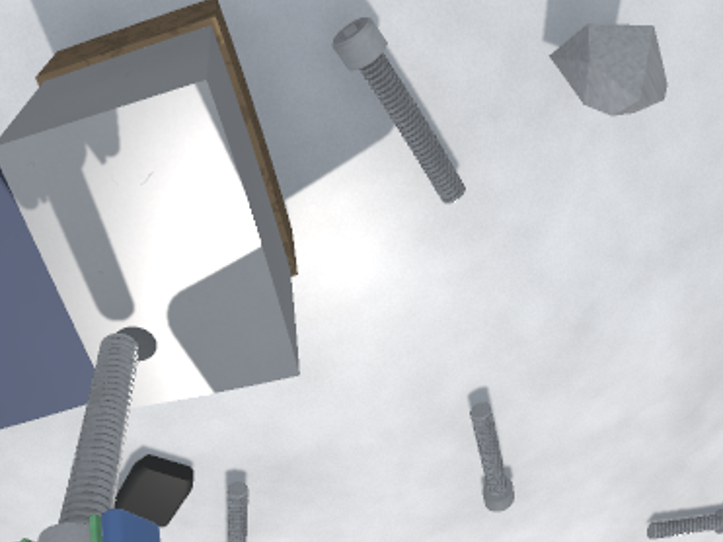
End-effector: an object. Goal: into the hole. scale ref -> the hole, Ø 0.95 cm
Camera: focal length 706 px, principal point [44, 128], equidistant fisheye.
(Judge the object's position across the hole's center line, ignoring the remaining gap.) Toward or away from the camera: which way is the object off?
Toward the camera
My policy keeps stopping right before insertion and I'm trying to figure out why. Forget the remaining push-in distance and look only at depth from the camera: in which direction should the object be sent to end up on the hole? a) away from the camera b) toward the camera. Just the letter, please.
a
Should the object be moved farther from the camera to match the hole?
Yes
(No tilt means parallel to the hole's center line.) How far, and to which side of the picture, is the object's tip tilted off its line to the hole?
2° to the left
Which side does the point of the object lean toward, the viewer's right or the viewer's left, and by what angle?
The viewer's left, 2°
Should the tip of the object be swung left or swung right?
It should be swung right.
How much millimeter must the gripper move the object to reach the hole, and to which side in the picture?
2.8 mm to the right
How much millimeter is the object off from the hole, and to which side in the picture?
2.8 mm to the left
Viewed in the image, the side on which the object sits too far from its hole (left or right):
Left
